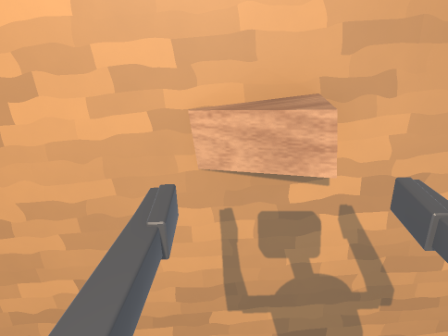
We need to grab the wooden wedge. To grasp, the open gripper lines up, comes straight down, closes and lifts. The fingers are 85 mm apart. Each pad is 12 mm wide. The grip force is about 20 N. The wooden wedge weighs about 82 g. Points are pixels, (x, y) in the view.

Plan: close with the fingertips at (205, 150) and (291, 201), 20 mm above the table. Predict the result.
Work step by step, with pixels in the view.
Way in: clear.
The fingers overlap it by 3 mm from their tips.
They meet a corner or a slope.
That's too steep for friction to hold.
Answer: It slips out of the fingers as they lift.
